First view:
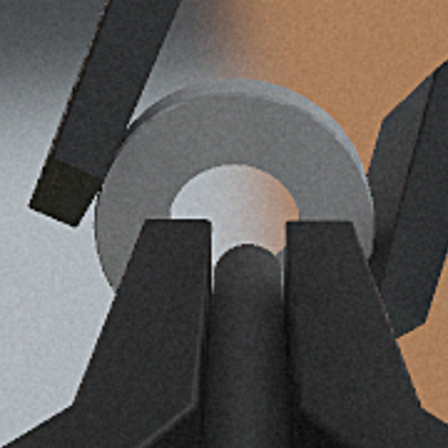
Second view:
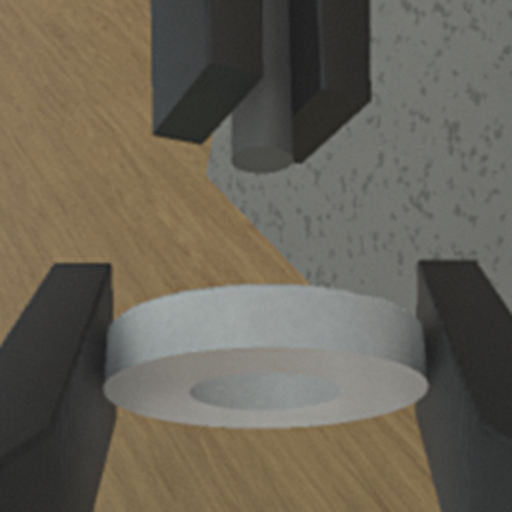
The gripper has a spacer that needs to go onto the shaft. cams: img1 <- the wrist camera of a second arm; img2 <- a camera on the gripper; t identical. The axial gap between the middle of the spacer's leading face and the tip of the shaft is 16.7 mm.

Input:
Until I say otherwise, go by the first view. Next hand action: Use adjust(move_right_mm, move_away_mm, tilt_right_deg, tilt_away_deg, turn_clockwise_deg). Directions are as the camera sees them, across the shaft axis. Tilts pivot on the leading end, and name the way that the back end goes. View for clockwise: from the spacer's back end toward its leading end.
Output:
adjust(1.4, -2.7, 0, 0, 0)
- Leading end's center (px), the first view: x=234, y=228
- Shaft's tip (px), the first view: x=248, y=276
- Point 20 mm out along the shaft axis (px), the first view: x=248, y=192
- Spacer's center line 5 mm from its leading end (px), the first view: x=234, y=209
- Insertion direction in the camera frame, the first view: [-0.01, 0.18, -0.98]
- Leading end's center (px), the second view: x=265, y=335
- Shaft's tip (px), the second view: x=261, y=160
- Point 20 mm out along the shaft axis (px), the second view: x=263, y=362
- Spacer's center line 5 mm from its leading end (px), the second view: x=265, y=389
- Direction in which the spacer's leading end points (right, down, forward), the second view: [-0.01, -0.84, 0.55]
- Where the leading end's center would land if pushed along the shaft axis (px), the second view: x=264, y=173
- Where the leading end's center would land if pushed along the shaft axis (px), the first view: x=231, y=303
